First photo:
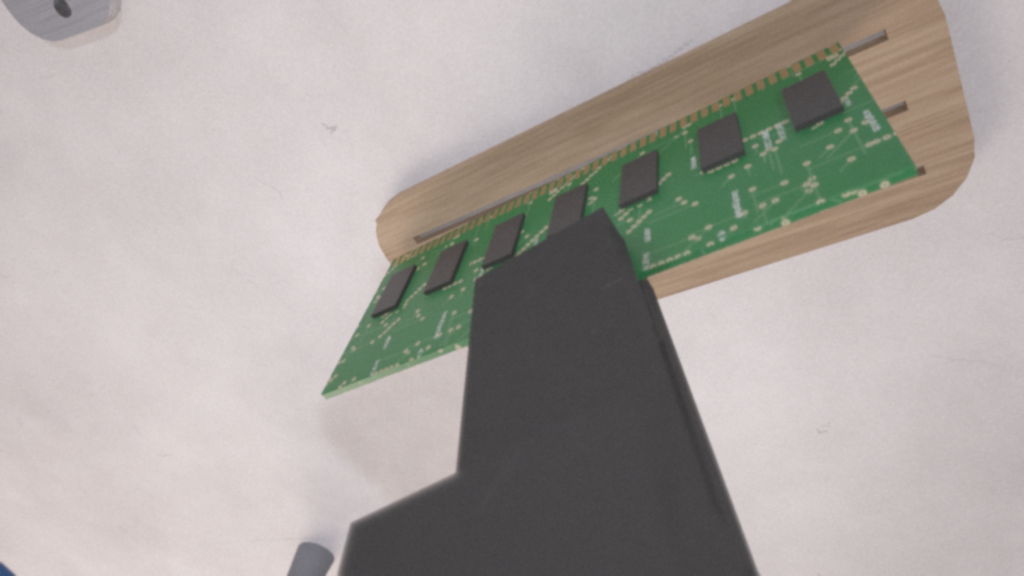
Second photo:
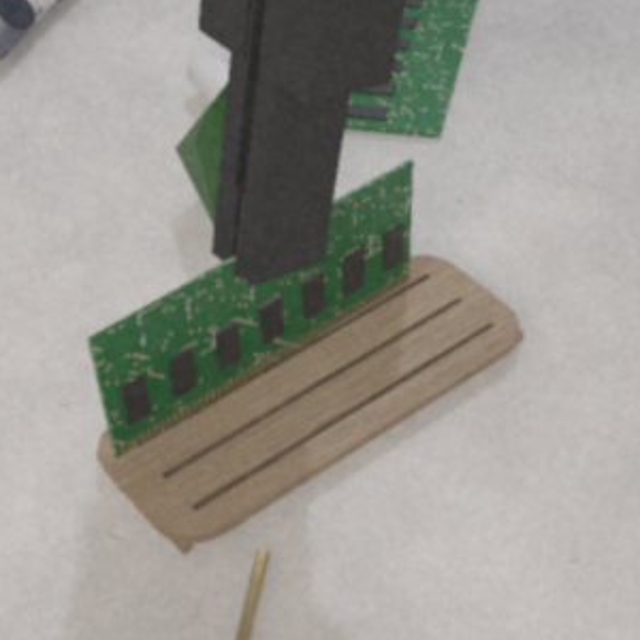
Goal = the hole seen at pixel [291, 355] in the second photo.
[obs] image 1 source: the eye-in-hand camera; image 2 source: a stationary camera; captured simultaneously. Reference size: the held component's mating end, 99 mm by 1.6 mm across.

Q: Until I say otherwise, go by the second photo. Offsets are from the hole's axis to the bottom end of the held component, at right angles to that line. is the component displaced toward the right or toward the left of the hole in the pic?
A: toward the left
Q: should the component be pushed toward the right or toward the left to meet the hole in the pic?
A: toward the right
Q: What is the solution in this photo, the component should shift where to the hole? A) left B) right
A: B
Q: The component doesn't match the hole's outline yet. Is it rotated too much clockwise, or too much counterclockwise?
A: It's rotated too much counterclockwise.
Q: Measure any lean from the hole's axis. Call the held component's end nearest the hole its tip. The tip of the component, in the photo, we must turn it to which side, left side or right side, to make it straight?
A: right
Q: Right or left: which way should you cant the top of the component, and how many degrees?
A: Left, 2 degrees
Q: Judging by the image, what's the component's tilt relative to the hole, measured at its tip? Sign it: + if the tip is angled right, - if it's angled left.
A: -2°
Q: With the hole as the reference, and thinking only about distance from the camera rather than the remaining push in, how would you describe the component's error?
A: Closer to the camera than the target
